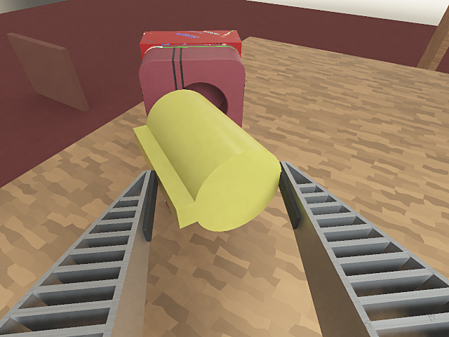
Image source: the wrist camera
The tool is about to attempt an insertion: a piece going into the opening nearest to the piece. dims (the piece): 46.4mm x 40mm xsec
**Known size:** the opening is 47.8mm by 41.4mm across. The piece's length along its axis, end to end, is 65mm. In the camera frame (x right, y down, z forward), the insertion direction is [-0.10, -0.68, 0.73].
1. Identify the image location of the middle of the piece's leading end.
(181, 124)
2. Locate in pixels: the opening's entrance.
(201, 108)
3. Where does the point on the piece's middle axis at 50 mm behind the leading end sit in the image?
(222, 172)
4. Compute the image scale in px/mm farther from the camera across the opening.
1.1
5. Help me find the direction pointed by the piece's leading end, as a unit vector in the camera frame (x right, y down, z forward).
[-0.48, -0.54, 0.69]
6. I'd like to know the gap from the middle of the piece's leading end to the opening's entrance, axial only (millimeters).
54 mm
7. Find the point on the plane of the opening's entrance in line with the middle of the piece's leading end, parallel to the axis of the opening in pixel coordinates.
(183, 82)
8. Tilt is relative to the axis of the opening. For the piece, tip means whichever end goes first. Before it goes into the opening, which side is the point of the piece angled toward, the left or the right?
It's angled toward the left.
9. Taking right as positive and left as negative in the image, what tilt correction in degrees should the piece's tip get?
22°
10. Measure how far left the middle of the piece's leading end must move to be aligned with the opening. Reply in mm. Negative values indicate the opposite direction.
-13
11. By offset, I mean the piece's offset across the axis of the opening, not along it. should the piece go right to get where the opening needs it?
yes
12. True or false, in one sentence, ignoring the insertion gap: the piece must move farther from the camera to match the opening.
True, it must move farther from the camera.
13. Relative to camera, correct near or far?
Far
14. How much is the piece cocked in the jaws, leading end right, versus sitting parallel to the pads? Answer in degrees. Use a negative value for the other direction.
-23
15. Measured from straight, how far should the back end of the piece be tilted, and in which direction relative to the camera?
6°, away from the camera
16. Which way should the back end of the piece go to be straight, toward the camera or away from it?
Away from the camera, by 6°.
